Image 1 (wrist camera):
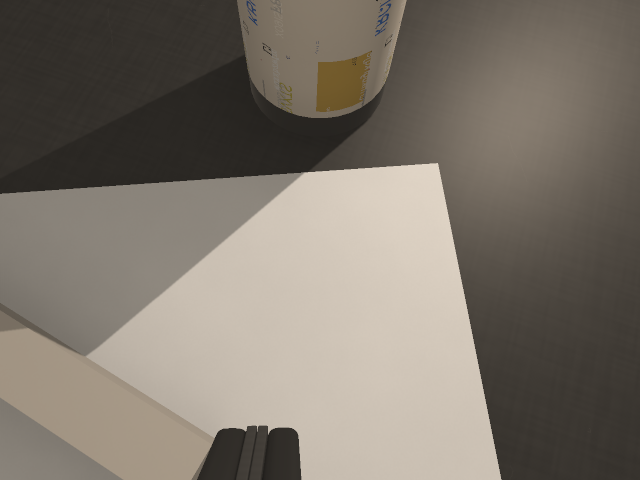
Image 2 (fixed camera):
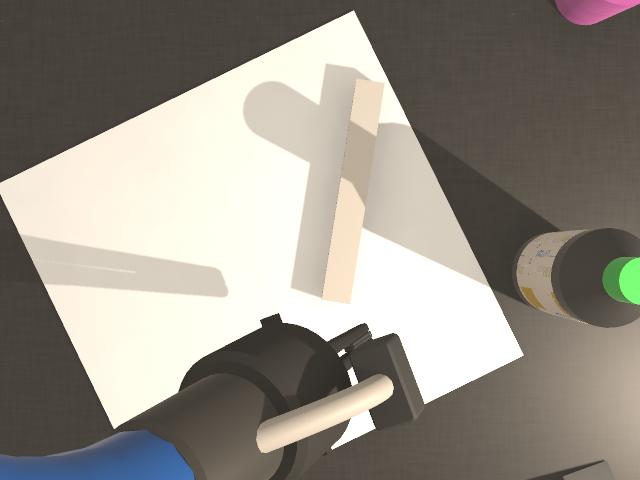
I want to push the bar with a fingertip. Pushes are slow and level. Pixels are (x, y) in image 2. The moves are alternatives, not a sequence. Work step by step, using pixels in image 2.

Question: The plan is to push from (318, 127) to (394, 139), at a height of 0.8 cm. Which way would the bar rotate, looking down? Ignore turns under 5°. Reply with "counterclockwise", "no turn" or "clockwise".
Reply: Center of mass: (352, 192)
Looking along the push, its line passes 4.8 cm left of the center of mass.
Pushing on the left turns it clockwise.
Answer: clockwise

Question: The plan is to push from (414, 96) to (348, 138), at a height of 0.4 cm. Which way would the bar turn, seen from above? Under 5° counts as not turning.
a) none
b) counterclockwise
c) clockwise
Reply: Center of mass: (352, 192)
Looking along the push, its line passes 3.8 cm right of the center of mass.
Pushing on the right turns it counterclockwise.
Answer: b

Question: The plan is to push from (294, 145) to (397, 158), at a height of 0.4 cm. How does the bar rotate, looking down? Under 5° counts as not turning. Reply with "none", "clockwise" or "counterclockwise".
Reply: Center of mass: (352, 192)
Looking along the push, its line passes 3.2 cm left of the center of mass.
Pushing on the left turns it clockwise.
Answer: clockwise

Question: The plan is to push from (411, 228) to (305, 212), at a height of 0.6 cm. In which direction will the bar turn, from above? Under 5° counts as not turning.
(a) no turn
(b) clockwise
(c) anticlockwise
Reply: Center of mass: (352, 192)
Looking along the push, its line passes 2.2 cm left of the center of mass.
Pushing on the left turns it clockwise.
Answer: b

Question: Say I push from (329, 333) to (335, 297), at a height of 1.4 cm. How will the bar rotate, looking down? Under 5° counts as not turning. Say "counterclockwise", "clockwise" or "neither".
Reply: Center of mass: (352, 192)
The line of the push goes through the center of mass.
That leaves almost no lever to turn it.
Answer: neither

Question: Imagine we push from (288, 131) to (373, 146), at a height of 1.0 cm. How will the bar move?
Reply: Center of mass: (352, 192)
Looking along the push, its line passes 3.9 cm left of the center of mass.
Pushing on the left turns it clockwise.
Answer: It slides, and turns clockwise by about 15° (seen from above).

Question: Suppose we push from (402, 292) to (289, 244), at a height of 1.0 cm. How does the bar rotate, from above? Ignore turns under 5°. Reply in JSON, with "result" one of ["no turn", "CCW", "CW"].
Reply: Center of mass: (352, 192)
Looking along the push, its line passes 5.9 cm left of the center of mass.
Pushing on the left turns it clockwise.
Answer: {"result": "CW"}

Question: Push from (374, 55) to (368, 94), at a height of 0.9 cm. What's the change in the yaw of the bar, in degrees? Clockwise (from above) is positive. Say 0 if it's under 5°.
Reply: Center of mass: (352, 192)
The line of the push goes through the center of mass.
That leaves almost no lever to turn it.
Answer: 0
